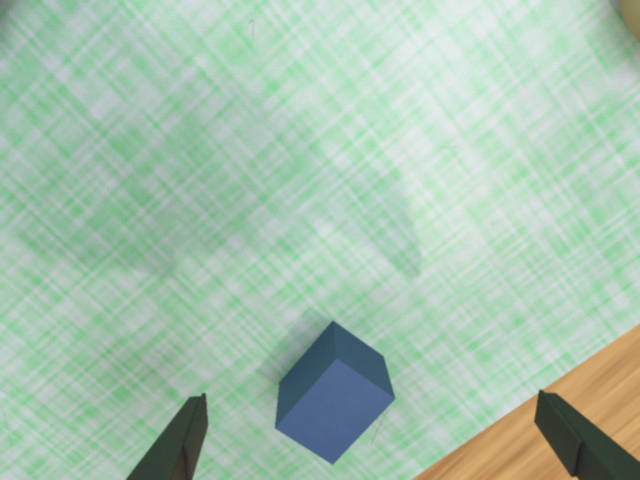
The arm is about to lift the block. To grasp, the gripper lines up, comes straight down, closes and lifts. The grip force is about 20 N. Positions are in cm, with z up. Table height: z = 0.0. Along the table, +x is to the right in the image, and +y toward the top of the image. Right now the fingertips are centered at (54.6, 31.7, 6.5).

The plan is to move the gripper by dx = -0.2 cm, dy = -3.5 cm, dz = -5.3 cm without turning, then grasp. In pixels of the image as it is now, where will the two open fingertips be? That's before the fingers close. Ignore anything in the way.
(237, 400) and (457, 398)

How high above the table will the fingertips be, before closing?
1.1 cm

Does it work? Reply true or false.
true
